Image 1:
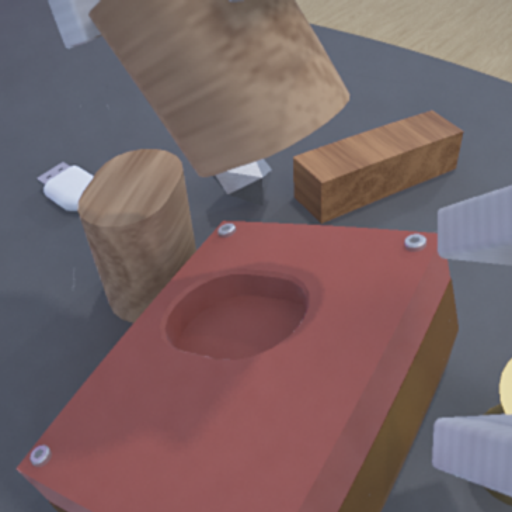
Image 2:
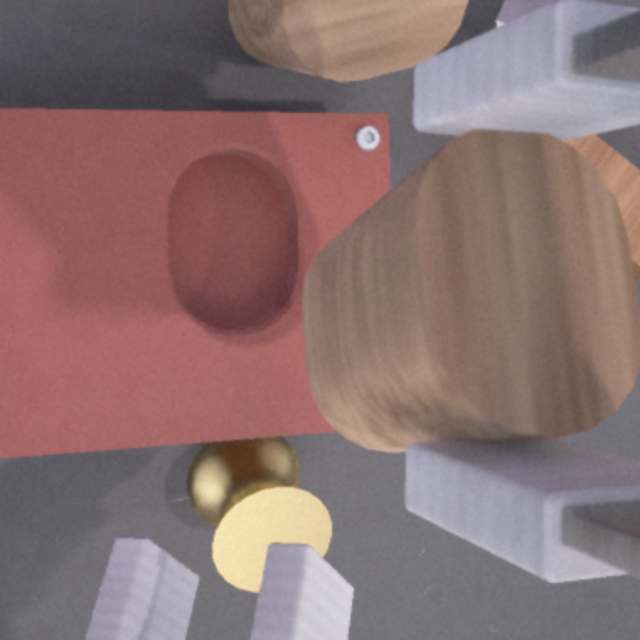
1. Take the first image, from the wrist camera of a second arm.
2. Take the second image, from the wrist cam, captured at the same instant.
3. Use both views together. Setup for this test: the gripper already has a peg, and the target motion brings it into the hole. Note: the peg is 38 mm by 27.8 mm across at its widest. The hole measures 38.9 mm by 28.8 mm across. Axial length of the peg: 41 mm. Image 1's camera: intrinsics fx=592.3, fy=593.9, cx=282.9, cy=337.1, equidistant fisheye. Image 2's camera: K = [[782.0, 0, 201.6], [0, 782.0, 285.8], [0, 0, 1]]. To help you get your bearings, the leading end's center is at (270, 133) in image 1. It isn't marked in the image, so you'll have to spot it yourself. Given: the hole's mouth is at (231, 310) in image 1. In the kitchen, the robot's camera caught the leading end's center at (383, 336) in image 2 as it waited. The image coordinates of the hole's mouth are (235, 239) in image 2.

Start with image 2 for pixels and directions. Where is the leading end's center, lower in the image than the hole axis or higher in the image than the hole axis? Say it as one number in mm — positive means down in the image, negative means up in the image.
17
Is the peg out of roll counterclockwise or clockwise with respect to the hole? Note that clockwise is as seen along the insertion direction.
Clockwise
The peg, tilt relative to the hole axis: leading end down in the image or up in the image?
Down
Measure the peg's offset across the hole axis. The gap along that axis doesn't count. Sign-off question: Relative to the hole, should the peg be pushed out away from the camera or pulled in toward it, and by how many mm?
In toward the camera, 15 mm
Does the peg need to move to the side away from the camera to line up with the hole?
No
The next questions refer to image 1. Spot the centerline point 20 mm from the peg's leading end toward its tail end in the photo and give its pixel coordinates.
(219, 52)
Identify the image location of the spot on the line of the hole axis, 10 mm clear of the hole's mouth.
(216, 279)
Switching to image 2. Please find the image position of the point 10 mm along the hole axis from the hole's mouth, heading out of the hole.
(248, 237)
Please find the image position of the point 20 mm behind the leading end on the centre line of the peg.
(441, 311)
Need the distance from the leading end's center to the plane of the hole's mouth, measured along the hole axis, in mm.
40
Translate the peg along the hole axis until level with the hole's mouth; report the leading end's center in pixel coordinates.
(302, 322)
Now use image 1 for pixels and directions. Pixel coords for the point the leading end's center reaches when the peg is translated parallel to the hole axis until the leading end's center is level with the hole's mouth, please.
(321, 279)
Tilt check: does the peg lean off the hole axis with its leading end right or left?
Right
